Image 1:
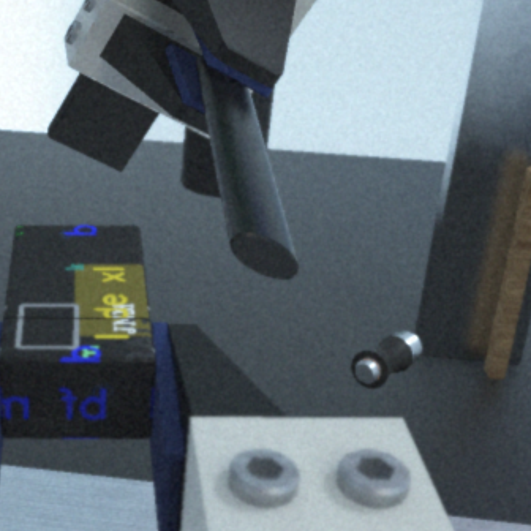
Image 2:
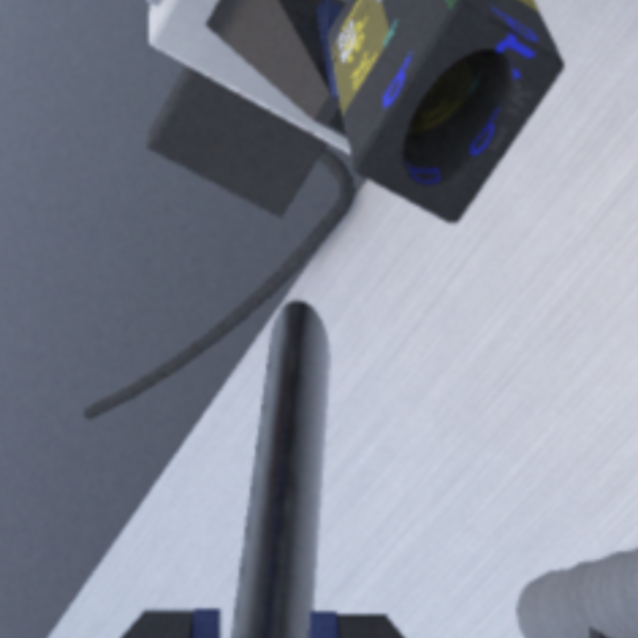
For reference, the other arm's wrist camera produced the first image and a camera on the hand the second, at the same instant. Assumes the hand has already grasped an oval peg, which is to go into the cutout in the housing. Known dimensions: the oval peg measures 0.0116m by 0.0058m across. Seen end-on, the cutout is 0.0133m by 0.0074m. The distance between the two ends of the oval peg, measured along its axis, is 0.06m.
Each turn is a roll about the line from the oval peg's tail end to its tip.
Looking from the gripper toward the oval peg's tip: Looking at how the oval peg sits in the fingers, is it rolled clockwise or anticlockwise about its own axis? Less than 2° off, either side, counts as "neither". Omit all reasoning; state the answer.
anticlockwise

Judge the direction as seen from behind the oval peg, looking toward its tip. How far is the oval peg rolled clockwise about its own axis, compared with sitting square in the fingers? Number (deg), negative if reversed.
-4

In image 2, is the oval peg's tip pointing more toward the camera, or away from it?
away
